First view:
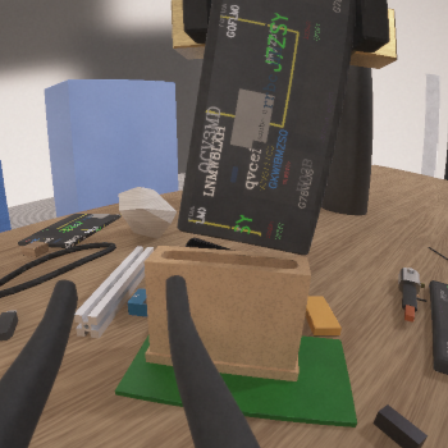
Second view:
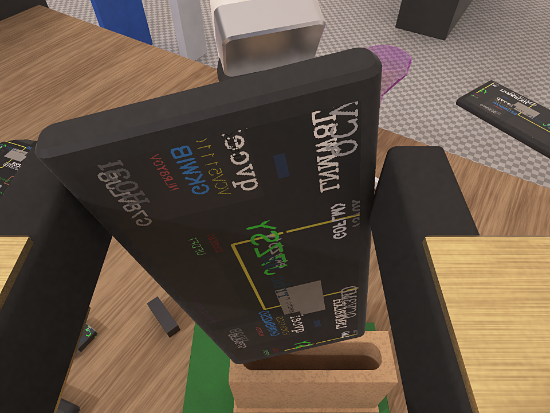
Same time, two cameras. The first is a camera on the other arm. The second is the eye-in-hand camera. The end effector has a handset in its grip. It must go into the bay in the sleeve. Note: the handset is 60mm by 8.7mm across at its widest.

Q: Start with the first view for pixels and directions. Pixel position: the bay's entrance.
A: (228, 258)
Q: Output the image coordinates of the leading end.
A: (243, 241)
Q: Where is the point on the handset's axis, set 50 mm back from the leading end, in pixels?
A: (266, 128)
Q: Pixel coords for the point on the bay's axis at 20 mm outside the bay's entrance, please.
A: (230, 216)
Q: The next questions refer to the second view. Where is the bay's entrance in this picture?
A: (311, 355)
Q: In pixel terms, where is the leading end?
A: (297, 341)
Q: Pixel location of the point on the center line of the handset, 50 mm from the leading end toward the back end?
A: (279, 295)
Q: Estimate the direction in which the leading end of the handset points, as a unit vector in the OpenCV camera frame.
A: [0.17, 0.59, 0.79]
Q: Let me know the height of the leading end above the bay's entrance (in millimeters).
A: 9.8 mm
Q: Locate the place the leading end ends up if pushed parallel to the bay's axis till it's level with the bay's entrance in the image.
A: (296, 349)
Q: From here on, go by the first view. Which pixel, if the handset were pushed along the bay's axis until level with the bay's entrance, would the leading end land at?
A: (242, 261)
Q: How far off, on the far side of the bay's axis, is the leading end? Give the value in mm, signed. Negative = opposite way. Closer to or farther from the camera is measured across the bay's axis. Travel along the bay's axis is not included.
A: -3.5
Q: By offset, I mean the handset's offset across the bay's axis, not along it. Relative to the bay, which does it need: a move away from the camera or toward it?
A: away
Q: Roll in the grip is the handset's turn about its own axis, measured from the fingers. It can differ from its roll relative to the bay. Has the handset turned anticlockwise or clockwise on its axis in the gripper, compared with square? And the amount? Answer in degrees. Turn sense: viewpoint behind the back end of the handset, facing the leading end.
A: anticlockwise, 9.6°
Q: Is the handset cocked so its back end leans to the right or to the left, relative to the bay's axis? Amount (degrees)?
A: right, 9.8°
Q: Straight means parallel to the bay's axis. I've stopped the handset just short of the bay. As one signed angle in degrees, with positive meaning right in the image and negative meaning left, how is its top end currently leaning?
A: 9.8°
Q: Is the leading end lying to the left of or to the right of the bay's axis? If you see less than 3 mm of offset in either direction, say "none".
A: right
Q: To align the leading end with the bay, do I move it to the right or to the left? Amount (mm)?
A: left, 6.4 mm
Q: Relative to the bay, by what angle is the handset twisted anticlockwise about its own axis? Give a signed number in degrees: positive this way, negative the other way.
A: 9.4
